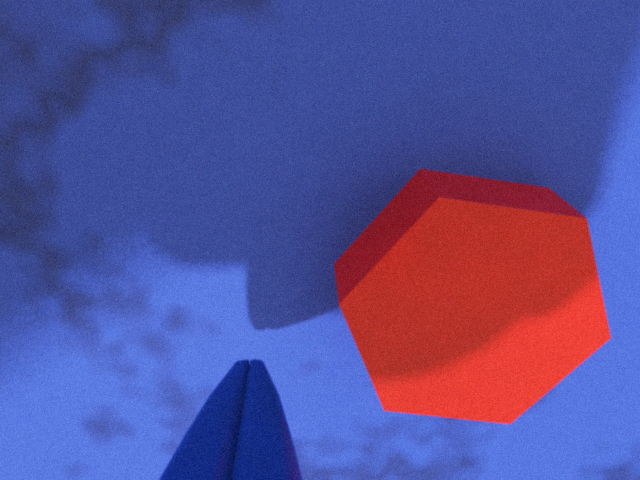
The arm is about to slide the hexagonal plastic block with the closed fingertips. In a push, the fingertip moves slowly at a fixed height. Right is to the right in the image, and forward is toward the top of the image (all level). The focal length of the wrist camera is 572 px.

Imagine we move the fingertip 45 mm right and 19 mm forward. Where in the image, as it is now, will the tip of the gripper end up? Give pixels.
[449, 293]

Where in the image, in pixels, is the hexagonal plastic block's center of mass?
[466, 299]

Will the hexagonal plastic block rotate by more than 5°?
Yes
